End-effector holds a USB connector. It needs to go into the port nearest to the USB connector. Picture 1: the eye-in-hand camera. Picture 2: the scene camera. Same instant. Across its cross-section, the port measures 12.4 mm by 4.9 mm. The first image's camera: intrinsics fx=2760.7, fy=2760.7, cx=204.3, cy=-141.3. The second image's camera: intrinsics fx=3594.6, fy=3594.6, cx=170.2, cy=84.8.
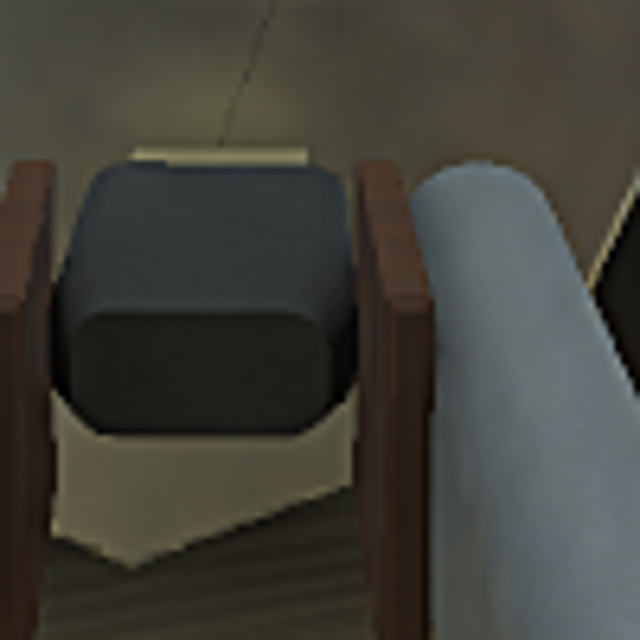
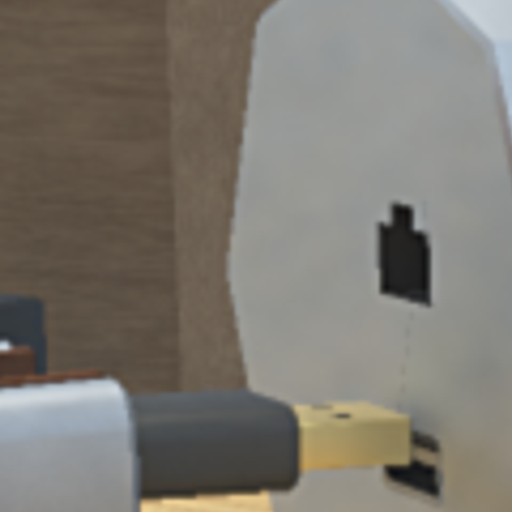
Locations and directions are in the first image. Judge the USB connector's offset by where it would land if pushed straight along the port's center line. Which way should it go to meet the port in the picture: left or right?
Right
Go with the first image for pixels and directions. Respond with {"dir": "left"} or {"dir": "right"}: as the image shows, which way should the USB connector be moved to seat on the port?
{"dir": "right"}
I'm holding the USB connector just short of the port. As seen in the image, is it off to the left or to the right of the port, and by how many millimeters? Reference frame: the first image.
To the left, 2 mm
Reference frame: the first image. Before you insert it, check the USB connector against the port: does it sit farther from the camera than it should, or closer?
Closer
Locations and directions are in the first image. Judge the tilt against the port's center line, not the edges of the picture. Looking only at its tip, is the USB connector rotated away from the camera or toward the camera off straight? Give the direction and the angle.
Away from the camera, 2°
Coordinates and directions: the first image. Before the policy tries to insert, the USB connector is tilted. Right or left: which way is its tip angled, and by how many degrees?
Right, 2 degrees
